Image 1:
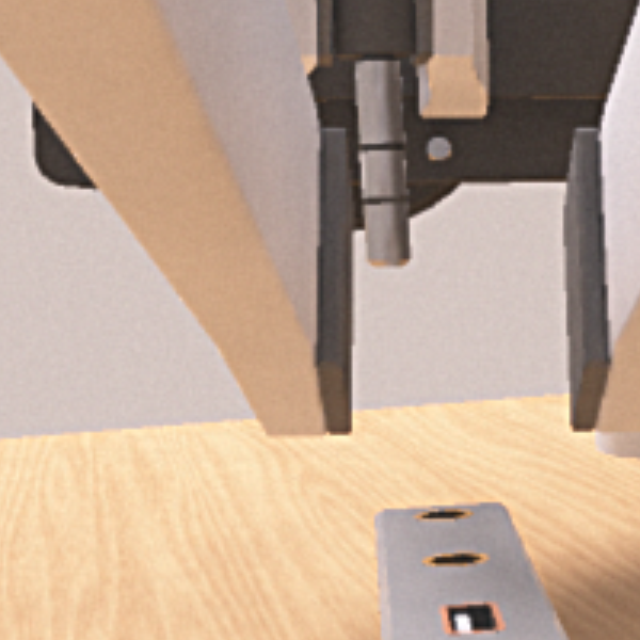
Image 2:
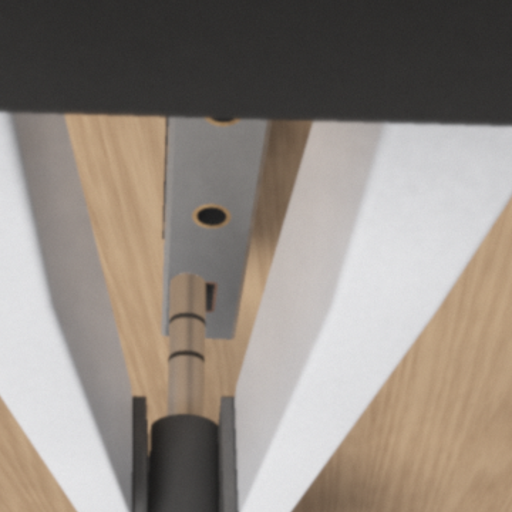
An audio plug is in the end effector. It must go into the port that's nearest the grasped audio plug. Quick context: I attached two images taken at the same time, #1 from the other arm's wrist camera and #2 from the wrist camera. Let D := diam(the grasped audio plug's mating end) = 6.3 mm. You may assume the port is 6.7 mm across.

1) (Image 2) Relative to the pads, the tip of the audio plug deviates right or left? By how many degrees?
2° right
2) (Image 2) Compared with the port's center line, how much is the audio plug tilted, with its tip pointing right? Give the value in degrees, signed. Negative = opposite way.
0
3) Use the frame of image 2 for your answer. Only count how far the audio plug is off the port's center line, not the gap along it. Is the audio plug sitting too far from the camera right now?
Yes
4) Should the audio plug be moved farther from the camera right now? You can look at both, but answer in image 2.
No
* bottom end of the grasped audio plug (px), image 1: x=389, y=266
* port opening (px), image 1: x=443, y=515
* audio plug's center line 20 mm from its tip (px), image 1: x=381, y=126
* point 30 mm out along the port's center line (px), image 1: x=433, y=310
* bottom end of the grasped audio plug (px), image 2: x=188, y=279
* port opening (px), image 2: x=223, y=110
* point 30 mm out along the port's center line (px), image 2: x=222, y=242
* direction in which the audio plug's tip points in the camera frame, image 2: [-0.01, -0.93, 0.37]
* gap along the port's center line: 36.8 mm
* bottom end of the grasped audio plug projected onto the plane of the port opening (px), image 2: x=191, y=115
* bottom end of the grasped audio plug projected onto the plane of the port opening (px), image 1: x=403, y=520
